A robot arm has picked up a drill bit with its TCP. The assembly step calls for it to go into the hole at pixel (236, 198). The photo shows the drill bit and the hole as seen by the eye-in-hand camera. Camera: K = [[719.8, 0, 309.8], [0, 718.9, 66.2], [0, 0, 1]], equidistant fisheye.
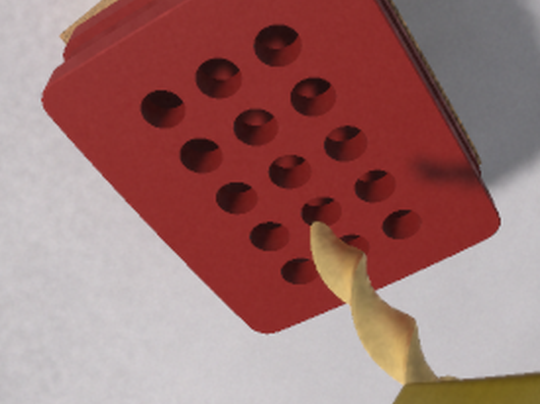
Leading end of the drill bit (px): [325, 238]
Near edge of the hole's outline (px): [235, 181]
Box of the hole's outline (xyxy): [215, 182, 257, 214]
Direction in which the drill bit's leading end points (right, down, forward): [-0.28, -0.24, 0.93]
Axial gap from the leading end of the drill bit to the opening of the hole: 29.8 mm
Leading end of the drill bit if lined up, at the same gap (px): [233, 311]
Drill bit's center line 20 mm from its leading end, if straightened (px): [336, 340]
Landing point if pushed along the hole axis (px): [312, 129]
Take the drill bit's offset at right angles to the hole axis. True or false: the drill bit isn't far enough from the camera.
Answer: True
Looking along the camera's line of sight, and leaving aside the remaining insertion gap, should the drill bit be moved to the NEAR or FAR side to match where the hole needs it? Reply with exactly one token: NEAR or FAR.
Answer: FAR
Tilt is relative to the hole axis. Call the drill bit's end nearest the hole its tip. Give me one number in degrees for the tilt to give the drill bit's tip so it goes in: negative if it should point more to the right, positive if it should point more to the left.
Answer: -13°
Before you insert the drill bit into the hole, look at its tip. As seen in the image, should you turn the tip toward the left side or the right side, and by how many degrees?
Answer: The right side, 13 degrees
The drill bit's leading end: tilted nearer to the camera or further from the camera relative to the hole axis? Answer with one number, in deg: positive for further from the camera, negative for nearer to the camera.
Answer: 14
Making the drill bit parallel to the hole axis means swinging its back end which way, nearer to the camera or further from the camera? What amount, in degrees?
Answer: 14 degrees further
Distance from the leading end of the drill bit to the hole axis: 21.9 mm
